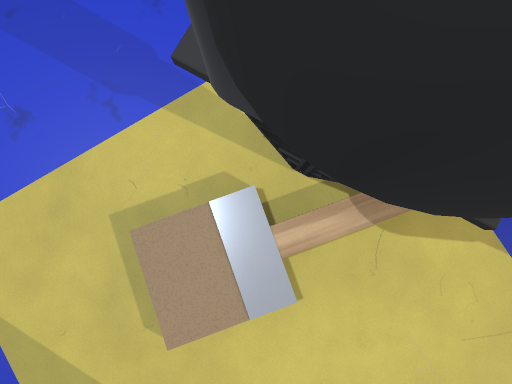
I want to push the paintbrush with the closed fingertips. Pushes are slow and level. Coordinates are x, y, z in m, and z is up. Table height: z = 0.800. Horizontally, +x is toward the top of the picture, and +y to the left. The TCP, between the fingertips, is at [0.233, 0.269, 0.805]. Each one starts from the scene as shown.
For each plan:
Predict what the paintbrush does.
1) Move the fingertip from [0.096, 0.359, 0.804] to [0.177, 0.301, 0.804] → It slides, and turns clockwise by about 20° (seen from above).
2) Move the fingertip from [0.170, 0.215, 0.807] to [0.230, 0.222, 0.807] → It slides, and turns counterclockwise by about 20° (seen from above).
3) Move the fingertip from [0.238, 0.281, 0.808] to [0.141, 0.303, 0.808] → It slides, and turns clockwise by about 25° (seen from above).
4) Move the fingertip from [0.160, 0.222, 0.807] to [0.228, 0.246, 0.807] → It slides, and turns counterclockwise by about 25° (seen from above).
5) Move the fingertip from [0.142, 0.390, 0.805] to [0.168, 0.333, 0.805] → It slides along with almost no turn.
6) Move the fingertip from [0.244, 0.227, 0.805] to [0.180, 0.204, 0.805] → It slides, and turns clockwise by about 25° (seen from above).
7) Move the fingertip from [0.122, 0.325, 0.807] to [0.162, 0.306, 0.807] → It slides, and turns clockwise by about 10° (seen from above).
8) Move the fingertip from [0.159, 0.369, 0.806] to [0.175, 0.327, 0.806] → It slides along with almost no turn.
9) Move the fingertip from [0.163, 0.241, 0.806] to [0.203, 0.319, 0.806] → It slides, and turns counterclockwise by about 20° (seen from above).
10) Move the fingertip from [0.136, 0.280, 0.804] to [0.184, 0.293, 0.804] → It slides along with almost no turn.
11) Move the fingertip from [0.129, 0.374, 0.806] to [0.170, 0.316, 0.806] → It slides along with almost no turn.
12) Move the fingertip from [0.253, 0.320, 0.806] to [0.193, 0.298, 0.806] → It slides along with almost no turn.
